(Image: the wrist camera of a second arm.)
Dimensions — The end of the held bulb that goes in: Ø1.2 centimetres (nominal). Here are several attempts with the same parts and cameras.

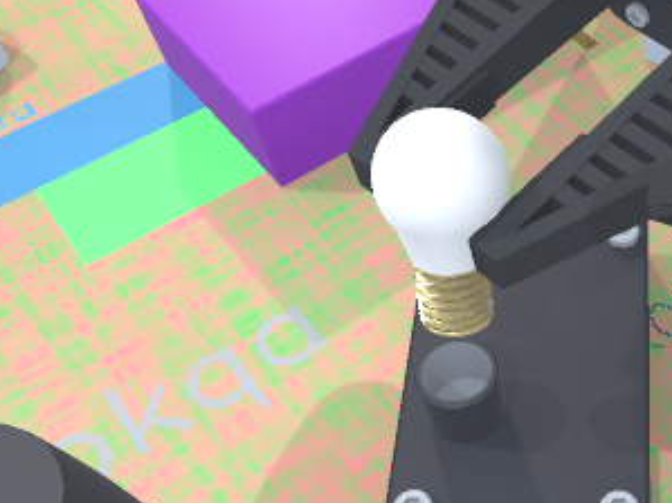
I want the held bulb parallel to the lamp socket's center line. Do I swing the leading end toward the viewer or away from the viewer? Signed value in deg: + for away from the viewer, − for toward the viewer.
17
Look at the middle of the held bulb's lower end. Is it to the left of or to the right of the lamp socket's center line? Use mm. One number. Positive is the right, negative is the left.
2
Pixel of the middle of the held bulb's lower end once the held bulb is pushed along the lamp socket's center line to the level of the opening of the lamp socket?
(471, 370)

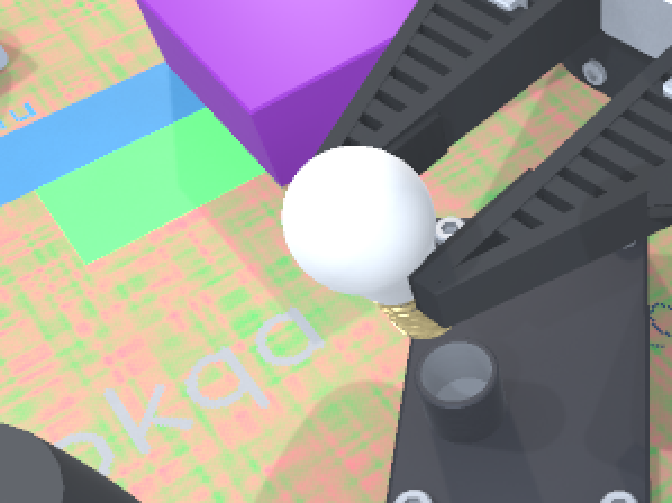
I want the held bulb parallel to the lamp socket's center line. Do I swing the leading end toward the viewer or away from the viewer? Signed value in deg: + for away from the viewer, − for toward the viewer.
-4
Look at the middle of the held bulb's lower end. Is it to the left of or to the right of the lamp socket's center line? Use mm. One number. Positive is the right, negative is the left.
-1
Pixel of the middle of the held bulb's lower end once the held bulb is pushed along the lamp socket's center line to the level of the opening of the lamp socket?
(449, 376)

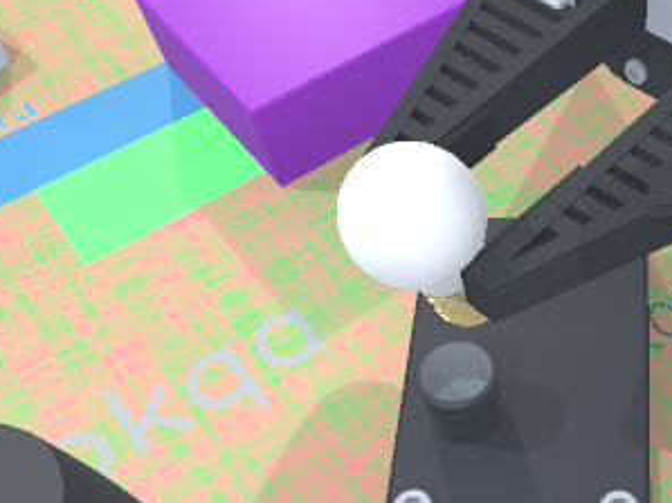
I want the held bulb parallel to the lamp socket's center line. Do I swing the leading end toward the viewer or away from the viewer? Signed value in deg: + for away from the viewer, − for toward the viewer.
-8
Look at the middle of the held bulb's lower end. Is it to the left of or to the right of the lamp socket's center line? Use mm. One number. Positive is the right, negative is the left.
6
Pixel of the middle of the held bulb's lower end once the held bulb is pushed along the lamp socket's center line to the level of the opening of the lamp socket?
(487, 362)

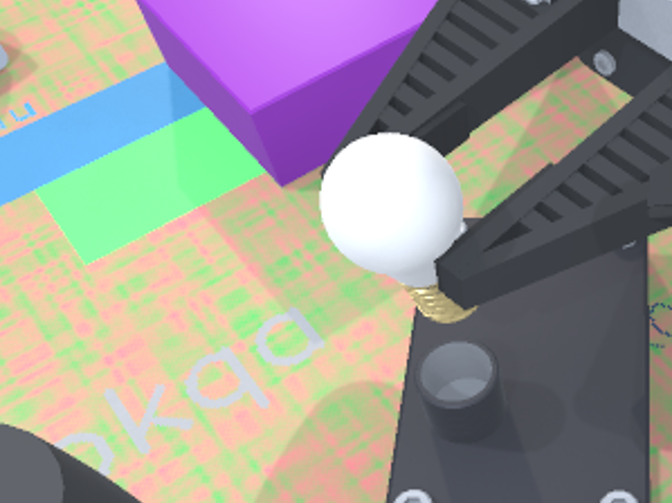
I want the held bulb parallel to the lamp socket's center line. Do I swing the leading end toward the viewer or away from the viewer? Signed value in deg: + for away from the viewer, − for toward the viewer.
-3
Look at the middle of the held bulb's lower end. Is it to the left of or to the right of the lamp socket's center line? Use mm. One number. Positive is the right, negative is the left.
3
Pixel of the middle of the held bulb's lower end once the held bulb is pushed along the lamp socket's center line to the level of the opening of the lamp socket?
(465, 345)

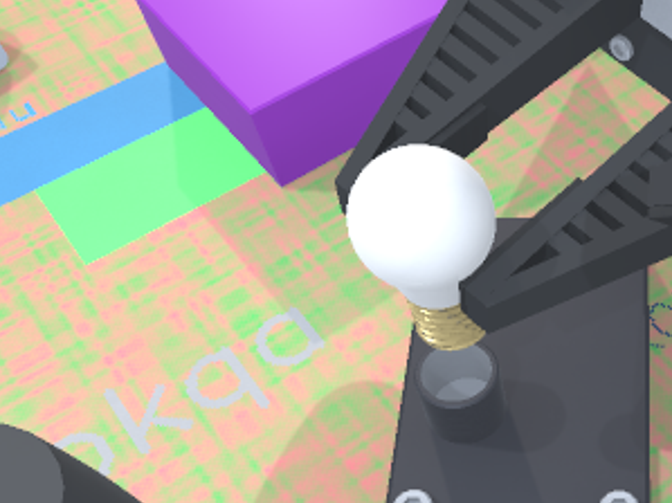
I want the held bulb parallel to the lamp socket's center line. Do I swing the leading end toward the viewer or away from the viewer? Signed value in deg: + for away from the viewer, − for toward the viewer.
-1
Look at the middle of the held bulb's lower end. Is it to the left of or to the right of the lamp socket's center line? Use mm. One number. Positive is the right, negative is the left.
2
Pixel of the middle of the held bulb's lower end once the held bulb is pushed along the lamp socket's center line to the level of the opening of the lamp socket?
(469, 382)

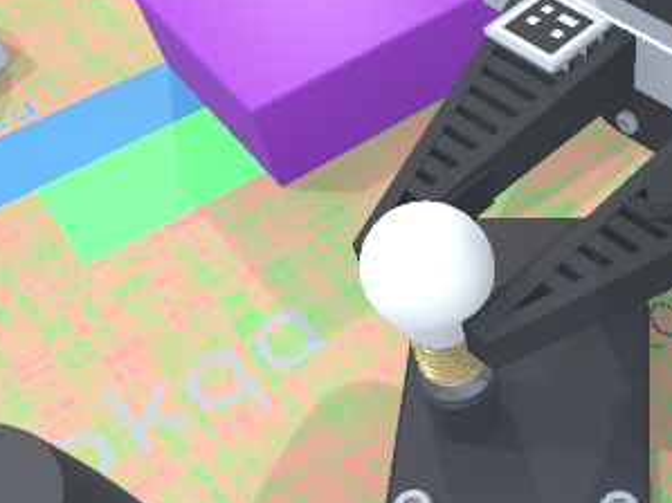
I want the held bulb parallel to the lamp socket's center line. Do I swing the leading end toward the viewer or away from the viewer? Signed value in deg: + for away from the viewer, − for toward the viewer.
0
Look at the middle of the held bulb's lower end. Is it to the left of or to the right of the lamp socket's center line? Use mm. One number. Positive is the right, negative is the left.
0
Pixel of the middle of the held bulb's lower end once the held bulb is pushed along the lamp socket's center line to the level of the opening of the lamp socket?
(456, 371)

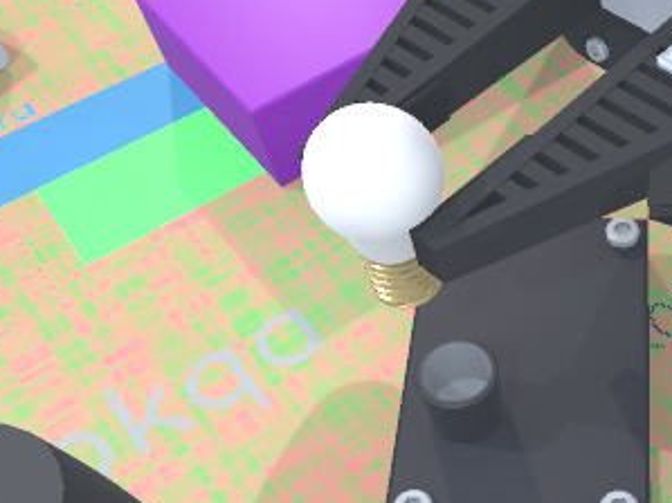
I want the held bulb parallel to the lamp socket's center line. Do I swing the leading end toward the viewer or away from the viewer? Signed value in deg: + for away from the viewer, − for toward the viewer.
0
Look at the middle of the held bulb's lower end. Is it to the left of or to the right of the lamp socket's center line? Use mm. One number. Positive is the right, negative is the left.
-4
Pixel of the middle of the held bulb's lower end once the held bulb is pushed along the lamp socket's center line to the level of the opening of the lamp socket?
(425, 338)

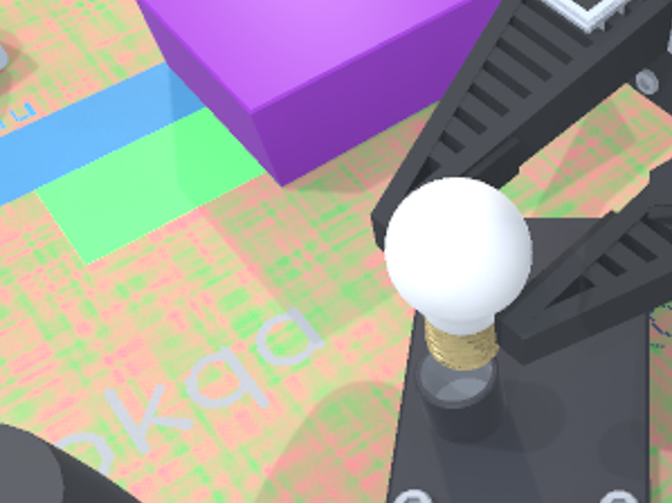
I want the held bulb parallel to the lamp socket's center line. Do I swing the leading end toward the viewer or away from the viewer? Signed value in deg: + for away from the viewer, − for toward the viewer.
-7
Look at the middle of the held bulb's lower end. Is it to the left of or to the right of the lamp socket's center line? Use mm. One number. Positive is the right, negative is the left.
3
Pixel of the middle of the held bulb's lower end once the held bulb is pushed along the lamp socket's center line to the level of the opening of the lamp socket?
(477, 390)
